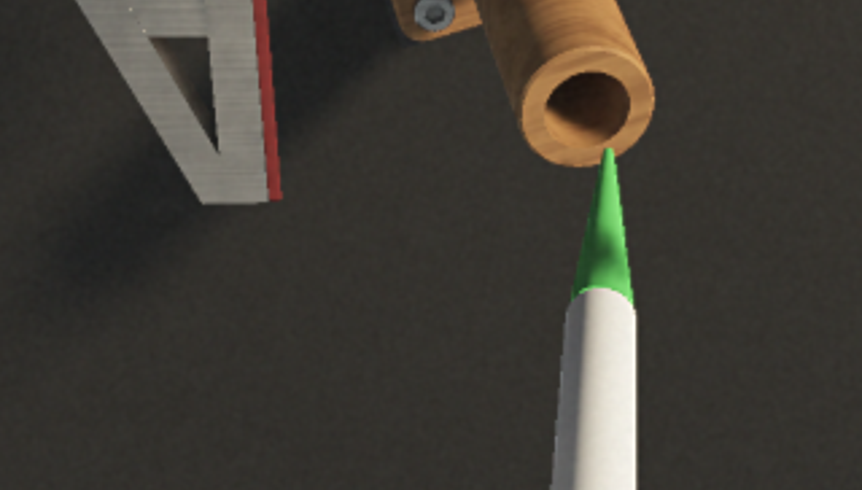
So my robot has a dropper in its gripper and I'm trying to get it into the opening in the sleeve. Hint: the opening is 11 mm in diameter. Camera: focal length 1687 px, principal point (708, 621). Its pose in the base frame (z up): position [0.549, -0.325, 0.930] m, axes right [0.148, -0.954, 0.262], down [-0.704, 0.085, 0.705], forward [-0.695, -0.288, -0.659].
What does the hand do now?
Swing the dropper's tail end 8.2° right and 20.7° farther from the camera, pivoting on its tip. Move the dropper 4 mm closer to the camera. Then slide it straight in.
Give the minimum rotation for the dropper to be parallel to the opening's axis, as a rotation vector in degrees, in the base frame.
[16, -15, 1]
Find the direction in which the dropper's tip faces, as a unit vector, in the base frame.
[-0.17, -0.25, -0.95]
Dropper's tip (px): (607, 153)
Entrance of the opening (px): (587, 110)
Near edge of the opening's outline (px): (573, 75)
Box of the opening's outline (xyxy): [544, 71, 630, 148]
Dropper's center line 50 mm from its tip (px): (600, 325)
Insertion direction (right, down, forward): [-0.28, -0.76, 0.59]
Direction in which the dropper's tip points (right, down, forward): [-0.03, -0.57, 0.82]
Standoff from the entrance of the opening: 4 mm
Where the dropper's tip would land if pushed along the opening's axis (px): (600, 135)
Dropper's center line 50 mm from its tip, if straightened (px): (720, 432)
